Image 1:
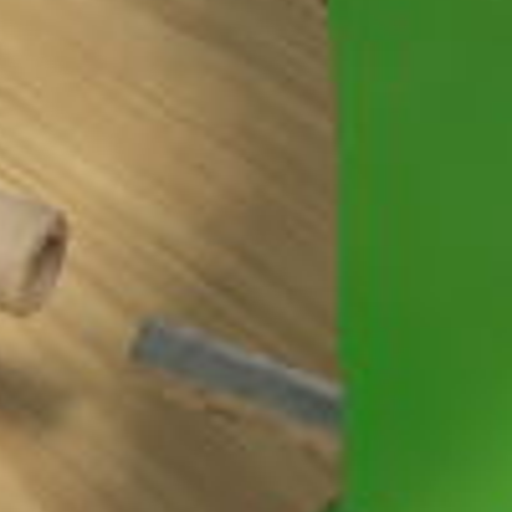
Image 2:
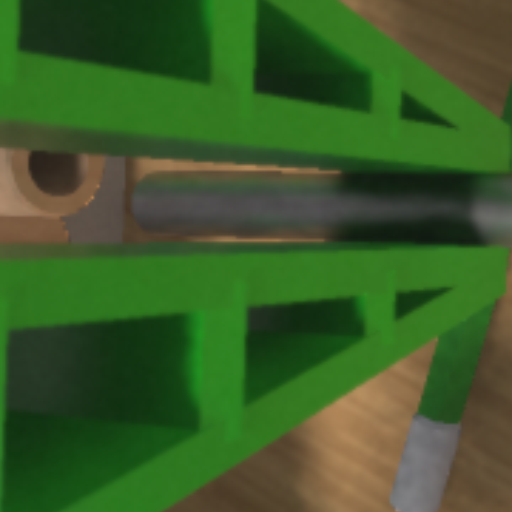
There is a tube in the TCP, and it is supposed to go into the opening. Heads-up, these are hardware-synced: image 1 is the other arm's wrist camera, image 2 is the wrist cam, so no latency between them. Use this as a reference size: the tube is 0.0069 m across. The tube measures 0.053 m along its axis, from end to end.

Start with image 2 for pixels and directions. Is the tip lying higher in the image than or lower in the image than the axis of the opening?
Lower

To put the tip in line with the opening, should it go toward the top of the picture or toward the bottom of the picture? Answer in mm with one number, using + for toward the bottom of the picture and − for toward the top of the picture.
-4
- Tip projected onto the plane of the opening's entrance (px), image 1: (25, 303)
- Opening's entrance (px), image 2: (59, 164)
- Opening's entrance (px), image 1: (44, 266)

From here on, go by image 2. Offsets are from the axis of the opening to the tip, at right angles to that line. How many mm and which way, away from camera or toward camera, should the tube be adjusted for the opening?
2 mm toward the camera.

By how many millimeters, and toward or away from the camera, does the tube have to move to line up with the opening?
2 mm toward the camera.
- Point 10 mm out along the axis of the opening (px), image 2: (126, 164)
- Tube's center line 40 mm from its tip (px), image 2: (477, 209)
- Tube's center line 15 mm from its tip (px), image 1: (281, 401)
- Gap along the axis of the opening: 13 mm
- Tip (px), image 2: (159, 203)
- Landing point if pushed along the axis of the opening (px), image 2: (72, 201)
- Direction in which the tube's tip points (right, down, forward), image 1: [-0.87, -0.36, 0.34]
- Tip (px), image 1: (140, 347)
